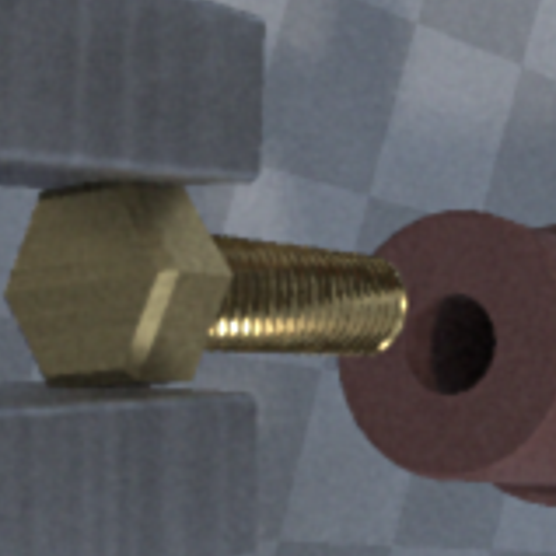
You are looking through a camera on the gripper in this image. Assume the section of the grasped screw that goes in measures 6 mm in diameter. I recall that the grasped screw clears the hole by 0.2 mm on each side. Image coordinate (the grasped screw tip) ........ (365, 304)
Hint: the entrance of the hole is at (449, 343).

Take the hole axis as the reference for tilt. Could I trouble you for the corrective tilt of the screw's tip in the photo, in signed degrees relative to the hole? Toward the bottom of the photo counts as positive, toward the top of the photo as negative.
+4°
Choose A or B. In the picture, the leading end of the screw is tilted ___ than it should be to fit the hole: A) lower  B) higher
B
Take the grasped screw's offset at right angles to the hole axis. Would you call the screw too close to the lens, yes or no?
No
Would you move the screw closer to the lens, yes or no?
Yes
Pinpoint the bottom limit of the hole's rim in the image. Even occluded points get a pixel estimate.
(440, 394)
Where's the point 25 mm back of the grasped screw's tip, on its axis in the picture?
(83, 283)
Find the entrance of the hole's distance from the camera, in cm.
11.0 cm
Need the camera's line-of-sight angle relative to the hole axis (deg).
29 deg
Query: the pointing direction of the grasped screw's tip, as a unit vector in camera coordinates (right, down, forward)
[0.38, 0.03, 0.92]
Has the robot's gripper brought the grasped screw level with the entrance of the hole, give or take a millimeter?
No
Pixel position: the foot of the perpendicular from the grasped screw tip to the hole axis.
(375, 330)
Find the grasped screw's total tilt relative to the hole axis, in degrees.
4 deg
